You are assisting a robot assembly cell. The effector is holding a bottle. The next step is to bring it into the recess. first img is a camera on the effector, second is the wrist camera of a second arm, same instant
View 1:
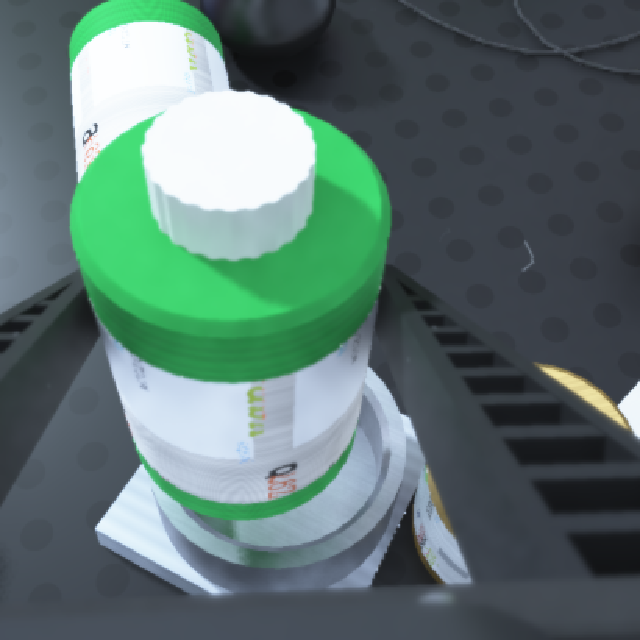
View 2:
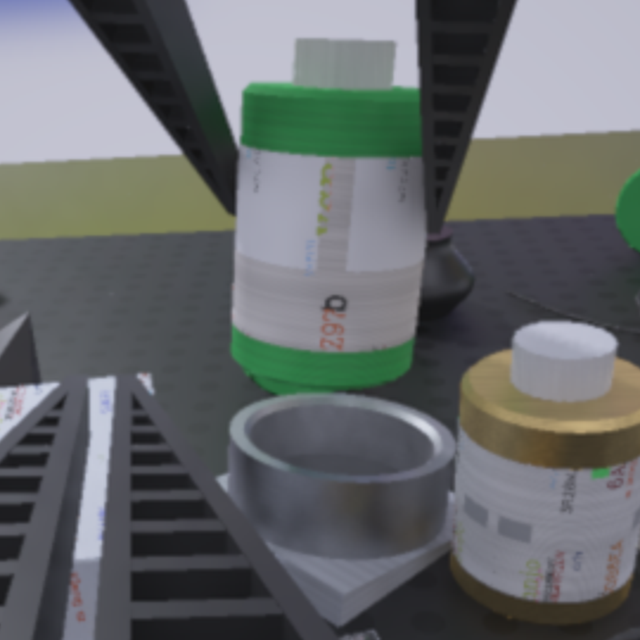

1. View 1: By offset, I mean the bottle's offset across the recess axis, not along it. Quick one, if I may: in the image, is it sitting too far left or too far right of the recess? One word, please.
left
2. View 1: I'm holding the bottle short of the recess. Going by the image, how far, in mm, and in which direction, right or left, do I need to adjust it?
8.0 mm, right
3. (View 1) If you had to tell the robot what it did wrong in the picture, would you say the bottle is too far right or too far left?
I'd say it's too far left.
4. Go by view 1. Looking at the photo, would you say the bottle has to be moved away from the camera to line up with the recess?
Yes
